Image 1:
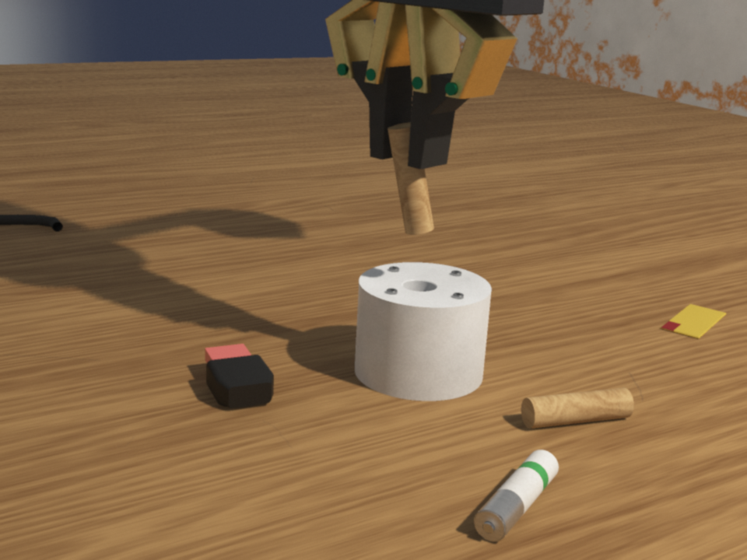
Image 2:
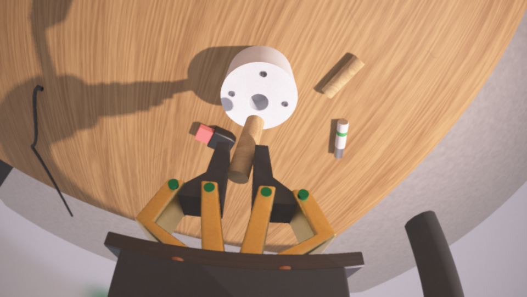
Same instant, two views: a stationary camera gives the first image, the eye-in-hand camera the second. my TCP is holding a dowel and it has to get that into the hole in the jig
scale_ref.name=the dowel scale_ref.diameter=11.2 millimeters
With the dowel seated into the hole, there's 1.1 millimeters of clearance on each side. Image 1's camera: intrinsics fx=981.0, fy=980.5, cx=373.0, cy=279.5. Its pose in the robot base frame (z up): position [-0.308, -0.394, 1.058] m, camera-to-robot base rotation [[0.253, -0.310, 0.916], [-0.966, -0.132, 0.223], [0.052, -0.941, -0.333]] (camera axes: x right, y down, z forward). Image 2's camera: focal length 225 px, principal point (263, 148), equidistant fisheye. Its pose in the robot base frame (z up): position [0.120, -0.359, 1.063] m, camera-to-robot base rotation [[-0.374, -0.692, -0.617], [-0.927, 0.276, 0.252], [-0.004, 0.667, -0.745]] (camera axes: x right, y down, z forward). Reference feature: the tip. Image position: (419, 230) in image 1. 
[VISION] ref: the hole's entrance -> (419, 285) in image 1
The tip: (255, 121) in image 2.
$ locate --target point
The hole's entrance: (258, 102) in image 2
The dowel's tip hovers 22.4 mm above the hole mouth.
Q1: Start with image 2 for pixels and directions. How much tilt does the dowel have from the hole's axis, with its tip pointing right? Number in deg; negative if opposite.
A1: 10
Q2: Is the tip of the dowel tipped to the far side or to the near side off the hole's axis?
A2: Near side
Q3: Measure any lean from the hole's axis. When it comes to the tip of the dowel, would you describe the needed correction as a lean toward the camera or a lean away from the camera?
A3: Away
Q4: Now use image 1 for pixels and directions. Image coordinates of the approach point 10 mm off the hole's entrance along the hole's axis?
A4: (421, 261)
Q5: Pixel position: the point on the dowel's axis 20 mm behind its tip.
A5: (411, 180)
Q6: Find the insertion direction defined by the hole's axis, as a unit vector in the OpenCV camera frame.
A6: [-0.05, 0.94, 0.33]
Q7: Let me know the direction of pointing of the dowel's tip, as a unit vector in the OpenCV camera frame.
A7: [0.17, 0.93, 0.31]
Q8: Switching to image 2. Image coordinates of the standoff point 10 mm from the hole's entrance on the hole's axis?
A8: (258, 110)
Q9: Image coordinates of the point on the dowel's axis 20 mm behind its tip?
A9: (247, 146)
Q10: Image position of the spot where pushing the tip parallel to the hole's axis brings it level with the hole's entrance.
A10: (256, 103)
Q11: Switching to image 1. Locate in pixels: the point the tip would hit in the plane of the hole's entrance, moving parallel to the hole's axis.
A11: (415, 284)
